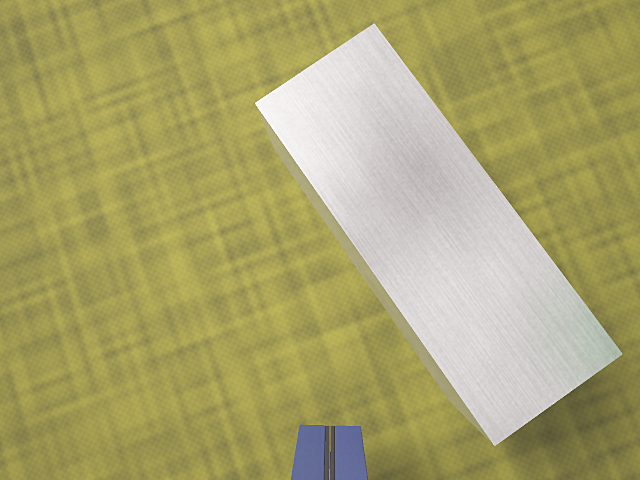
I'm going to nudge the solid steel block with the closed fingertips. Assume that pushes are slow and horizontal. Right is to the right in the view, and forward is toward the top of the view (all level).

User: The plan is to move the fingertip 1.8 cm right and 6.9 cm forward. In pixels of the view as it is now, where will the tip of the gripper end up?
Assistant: [399, 174]

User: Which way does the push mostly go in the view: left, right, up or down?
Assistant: up

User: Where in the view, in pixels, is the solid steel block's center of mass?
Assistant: [416, 232]

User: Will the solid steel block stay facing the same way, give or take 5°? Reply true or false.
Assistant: false

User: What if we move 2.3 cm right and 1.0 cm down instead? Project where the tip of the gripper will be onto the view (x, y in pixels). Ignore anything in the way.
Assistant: [417, 437]

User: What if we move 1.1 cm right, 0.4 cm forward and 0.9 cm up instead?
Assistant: [380, 447]

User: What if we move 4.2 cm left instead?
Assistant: [162, 449]

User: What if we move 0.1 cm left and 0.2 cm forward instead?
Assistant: [325, 444]
